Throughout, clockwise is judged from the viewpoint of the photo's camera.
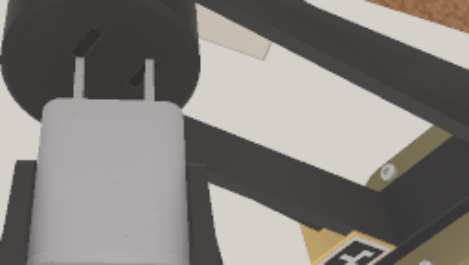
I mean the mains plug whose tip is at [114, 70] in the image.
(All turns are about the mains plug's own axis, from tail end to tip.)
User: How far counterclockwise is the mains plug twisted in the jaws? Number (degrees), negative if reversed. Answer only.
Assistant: 0
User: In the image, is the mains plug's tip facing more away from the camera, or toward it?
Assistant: away
